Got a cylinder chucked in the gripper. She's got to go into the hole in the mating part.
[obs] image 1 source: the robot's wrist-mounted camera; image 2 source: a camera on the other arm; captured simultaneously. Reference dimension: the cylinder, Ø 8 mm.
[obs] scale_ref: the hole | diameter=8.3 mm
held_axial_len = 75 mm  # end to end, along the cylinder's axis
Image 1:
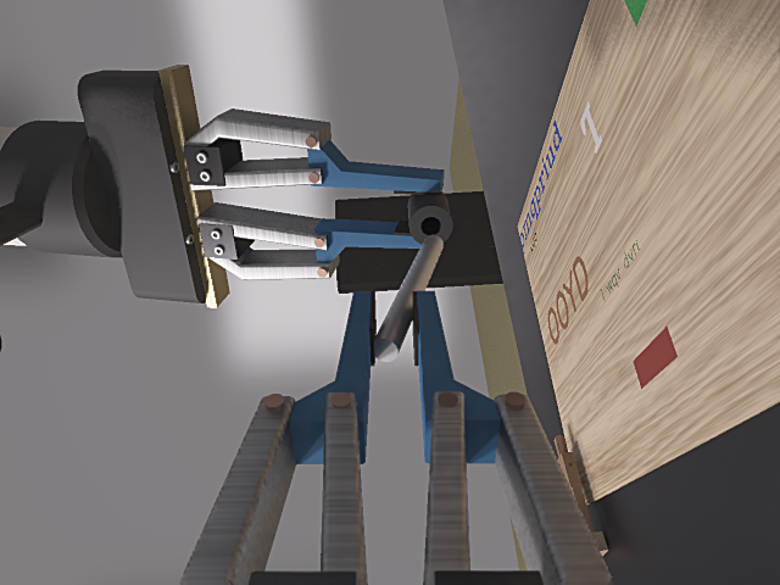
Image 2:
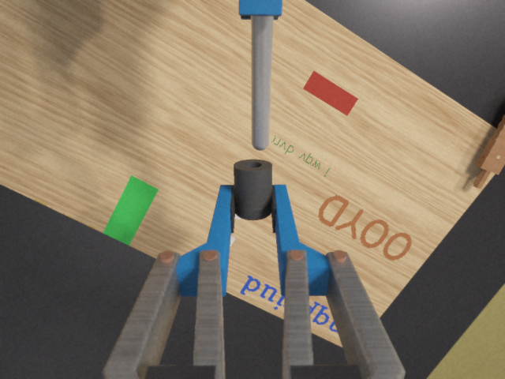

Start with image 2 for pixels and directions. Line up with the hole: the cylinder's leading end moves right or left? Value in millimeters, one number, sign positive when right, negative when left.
-3.3

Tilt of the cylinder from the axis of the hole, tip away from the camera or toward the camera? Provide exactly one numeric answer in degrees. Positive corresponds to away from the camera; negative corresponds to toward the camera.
+15

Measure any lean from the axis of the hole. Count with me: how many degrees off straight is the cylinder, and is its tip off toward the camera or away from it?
15 degrees, away from the camera.

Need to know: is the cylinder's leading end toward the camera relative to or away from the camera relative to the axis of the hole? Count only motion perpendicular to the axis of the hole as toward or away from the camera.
Away

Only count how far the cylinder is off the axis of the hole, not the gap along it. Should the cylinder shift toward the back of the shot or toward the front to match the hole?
Toward the front

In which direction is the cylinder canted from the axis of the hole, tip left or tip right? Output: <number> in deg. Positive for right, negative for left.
-1

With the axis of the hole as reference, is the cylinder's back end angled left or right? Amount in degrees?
Right, 1°
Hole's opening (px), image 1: (431, 226)
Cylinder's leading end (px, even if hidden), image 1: (434, 240)
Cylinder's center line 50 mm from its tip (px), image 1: (405, 305)
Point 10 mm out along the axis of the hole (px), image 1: (432, 236)
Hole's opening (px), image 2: (252, 164)
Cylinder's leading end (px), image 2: (260, 149)
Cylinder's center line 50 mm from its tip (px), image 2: (262, 30)
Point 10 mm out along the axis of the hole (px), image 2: (252, 143)
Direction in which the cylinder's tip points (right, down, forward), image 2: [0.00, 0.81, 0.59]
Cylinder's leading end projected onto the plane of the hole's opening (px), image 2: (260, 163)
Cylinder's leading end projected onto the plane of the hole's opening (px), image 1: (433, 233)

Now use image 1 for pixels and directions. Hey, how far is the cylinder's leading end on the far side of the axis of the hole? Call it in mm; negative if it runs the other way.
+3.5

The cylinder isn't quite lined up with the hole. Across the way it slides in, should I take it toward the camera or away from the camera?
toward

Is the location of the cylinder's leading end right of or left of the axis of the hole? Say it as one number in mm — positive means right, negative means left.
+0.7
